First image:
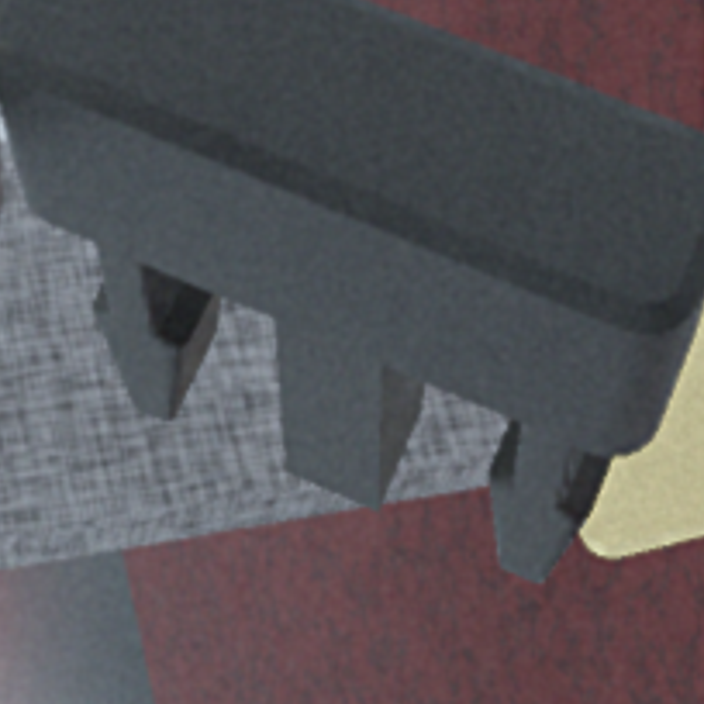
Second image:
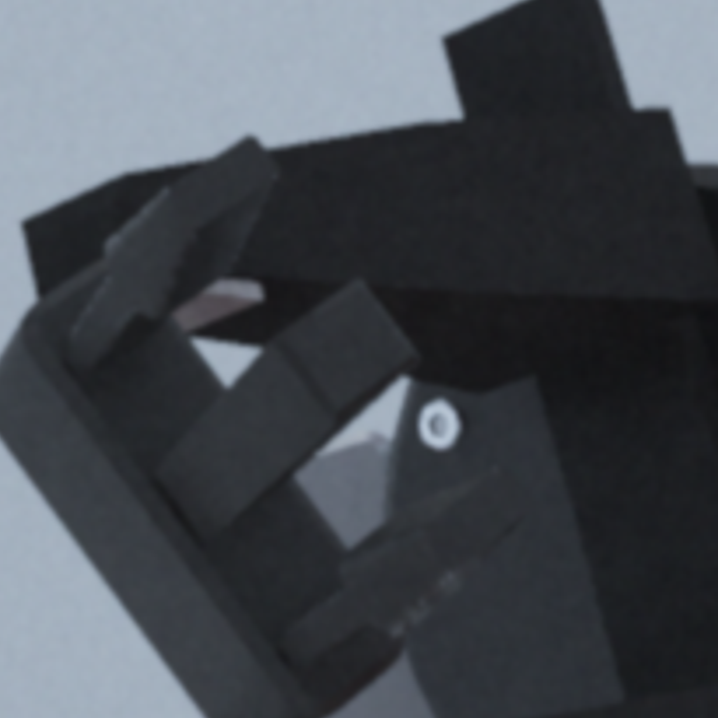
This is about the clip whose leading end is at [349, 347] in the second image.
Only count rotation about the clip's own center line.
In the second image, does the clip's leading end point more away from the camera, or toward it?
Toward
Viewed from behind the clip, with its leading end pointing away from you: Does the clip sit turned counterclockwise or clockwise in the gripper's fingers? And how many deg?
Clockwise, 24.5°
